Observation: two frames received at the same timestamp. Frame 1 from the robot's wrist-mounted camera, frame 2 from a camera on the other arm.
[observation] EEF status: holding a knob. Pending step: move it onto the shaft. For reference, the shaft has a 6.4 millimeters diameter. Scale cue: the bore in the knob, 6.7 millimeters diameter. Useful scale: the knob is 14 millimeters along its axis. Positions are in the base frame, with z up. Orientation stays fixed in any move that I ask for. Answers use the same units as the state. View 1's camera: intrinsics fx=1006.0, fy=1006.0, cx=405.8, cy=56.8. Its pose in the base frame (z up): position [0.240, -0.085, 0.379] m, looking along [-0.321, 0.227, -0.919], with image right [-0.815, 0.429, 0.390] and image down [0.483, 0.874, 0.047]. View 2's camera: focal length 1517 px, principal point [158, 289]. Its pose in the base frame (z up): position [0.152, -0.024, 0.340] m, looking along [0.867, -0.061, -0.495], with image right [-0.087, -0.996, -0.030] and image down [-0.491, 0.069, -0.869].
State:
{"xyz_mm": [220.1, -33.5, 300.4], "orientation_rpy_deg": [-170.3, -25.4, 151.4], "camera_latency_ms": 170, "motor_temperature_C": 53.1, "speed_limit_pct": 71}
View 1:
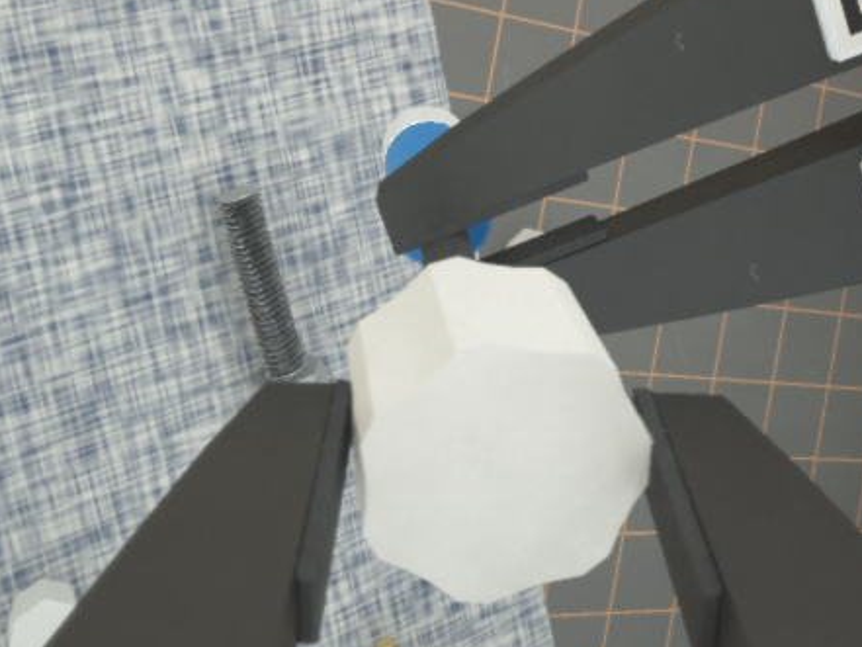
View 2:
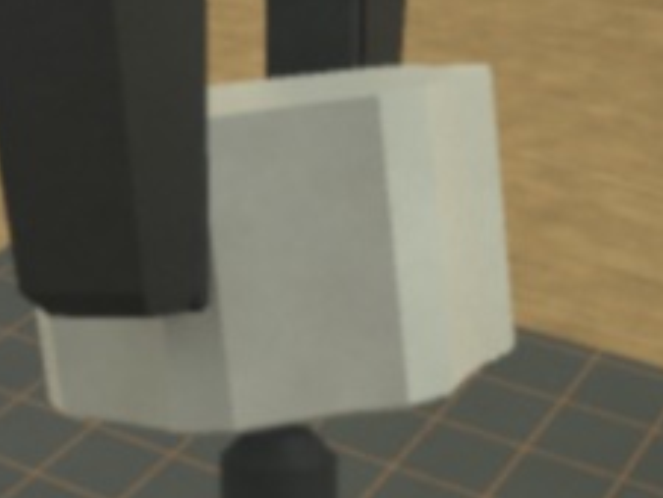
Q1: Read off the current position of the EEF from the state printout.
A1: [220.1, -33.5, 300.4]
